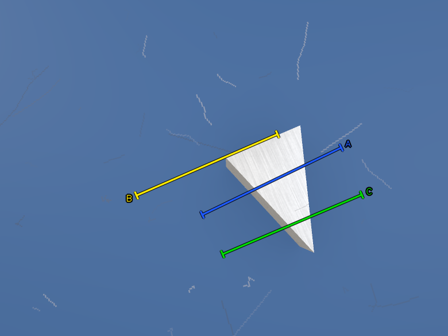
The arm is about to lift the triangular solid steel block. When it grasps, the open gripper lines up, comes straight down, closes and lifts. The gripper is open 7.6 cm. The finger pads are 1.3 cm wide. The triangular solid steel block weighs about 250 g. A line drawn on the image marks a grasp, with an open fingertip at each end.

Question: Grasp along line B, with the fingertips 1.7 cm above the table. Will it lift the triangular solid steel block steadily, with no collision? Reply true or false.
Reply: false
